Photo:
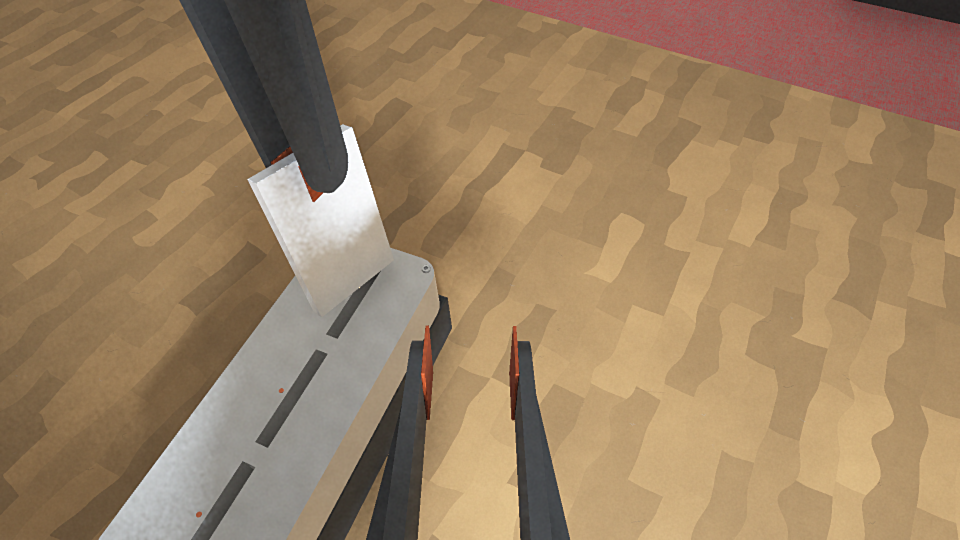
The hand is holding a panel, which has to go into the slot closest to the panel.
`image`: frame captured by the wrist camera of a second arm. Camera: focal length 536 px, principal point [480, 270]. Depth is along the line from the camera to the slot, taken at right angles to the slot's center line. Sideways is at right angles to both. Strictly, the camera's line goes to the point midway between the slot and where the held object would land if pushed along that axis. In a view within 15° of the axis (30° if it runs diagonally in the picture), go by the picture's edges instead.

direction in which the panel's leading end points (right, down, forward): [0.13, 0.72, 0.68]
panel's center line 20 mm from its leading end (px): [342, 252]
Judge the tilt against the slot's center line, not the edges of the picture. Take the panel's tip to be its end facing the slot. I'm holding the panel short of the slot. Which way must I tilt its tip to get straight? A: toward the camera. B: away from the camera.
B
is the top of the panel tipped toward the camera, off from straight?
no
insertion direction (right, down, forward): [0.03, 0.58, 0.81]
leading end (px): [355, 285]
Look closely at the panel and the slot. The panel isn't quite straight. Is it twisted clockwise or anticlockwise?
clockwise
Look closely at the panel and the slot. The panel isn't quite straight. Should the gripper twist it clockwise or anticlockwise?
anticlockwise
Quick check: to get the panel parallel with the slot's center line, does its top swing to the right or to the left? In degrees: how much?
0.4° right
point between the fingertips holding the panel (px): [317, 183]
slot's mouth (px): [356, 297]
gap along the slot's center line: 7 mm
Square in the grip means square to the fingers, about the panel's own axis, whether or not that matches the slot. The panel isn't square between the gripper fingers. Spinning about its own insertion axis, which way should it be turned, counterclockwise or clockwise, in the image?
counterclockwise
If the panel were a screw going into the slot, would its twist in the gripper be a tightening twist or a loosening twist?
It would be a tightening twist of 16.7 degrees.
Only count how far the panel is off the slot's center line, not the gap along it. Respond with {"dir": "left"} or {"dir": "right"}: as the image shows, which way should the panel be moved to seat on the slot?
{"dir": "left"}
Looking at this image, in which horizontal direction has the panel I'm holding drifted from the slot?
To the right.
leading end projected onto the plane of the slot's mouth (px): [358, 293]
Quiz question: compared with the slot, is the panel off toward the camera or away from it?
Away from it
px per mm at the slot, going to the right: 2.2
